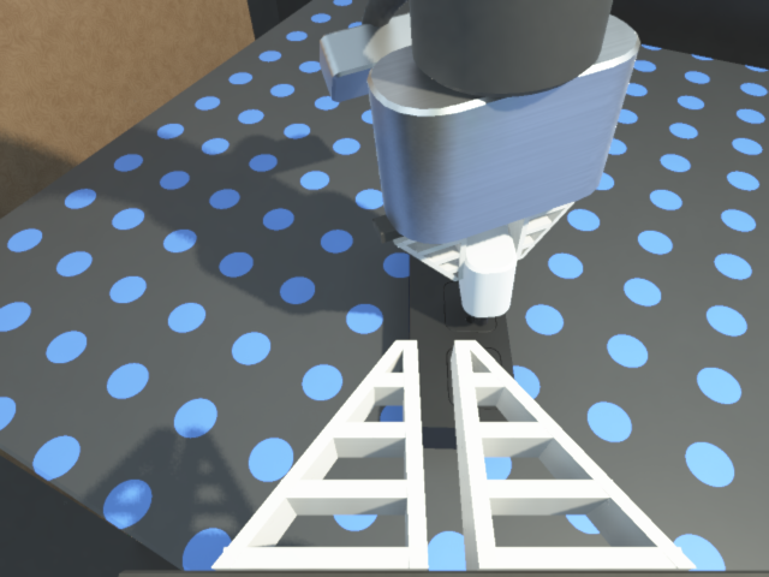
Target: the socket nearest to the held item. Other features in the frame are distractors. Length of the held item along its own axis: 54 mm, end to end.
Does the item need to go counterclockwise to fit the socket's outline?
No
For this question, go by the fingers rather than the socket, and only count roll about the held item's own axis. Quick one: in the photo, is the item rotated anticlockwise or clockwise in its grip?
It's rotated clockwise in its grip.
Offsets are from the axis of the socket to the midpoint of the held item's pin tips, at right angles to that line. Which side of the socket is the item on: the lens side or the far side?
the lens side
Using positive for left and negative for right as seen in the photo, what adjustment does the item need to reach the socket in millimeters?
+7 mm
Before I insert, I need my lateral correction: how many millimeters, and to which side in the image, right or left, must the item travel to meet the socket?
7 mm, left
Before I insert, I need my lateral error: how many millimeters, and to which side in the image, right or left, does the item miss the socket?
7 mm, right
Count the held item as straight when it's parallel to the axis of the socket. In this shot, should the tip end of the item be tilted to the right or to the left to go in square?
It should be tilted to the left.
